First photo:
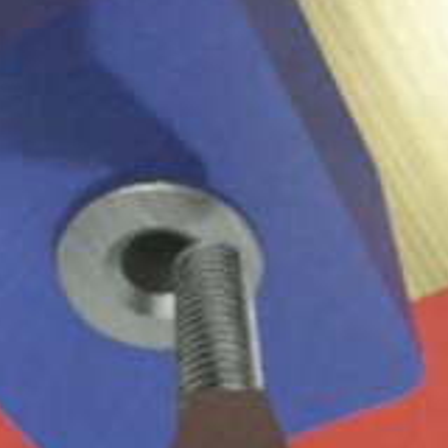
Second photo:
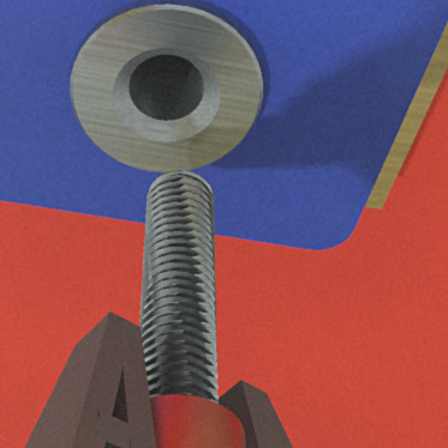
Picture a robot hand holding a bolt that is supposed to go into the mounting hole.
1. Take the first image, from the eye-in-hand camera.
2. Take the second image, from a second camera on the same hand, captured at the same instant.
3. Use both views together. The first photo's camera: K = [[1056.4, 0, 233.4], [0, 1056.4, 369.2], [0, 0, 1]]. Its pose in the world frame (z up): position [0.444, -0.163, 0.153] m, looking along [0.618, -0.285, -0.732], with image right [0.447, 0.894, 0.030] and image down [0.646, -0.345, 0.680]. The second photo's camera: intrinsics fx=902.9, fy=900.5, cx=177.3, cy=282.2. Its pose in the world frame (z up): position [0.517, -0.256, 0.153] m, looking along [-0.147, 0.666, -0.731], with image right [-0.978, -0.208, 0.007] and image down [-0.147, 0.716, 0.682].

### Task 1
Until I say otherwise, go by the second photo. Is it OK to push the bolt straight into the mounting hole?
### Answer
No. Move the bolt 1.6 mm left and 8.6 mm toward the camera. Then guide it straight in.
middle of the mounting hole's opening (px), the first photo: (160, 273)
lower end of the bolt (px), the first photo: (211, 269)
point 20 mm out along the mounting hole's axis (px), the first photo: (155, 399)
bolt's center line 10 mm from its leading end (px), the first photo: (215, 334)
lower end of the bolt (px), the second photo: (180, 195)
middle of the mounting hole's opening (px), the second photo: (166, 96)
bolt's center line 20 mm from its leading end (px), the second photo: (178, 315)
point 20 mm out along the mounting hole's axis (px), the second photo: (166, 200)
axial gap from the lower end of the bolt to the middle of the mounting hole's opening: 8.0 mm
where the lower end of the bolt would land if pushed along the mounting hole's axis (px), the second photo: (179, 156)
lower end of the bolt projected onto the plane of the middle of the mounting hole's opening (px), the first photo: (210, 224)
